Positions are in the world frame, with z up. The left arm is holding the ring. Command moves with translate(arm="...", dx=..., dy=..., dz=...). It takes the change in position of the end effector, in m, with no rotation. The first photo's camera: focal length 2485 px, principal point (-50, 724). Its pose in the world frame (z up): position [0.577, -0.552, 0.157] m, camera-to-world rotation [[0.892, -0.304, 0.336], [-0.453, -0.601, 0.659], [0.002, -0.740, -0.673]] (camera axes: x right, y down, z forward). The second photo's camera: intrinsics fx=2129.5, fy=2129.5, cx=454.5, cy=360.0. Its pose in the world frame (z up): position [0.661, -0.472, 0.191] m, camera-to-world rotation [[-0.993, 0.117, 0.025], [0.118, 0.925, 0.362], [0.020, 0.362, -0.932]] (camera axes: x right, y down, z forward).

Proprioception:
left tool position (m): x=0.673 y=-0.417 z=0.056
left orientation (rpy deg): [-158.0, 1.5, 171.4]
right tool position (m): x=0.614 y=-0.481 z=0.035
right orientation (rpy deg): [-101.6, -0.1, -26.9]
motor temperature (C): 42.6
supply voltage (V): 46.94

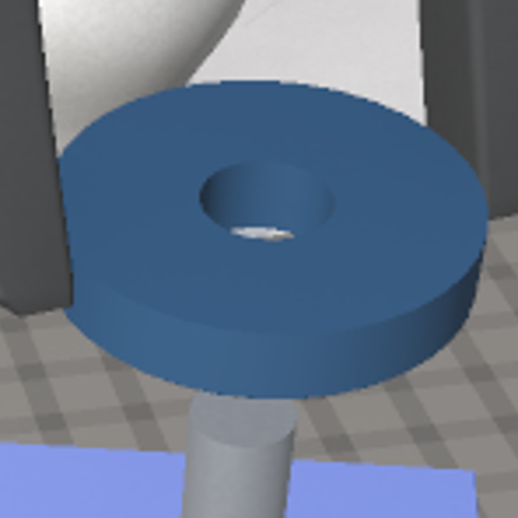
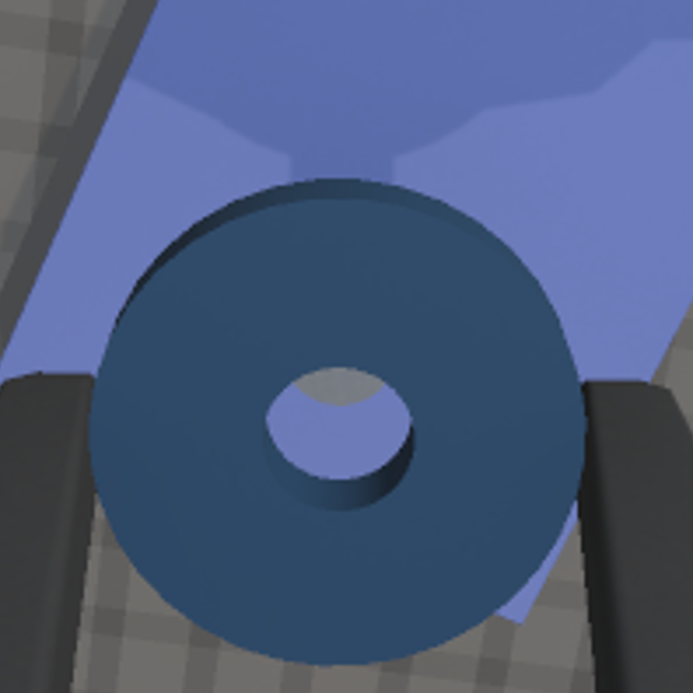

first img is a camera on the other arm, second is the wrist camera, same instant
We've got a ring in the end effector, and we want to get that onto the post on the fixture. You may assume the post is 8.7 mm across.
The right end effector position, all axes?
x=0.614 y=-0.481 z=0.035
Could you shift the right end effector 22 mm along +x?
translate(arm="right", dx=0.022, dy=0.000, dz=0.000)
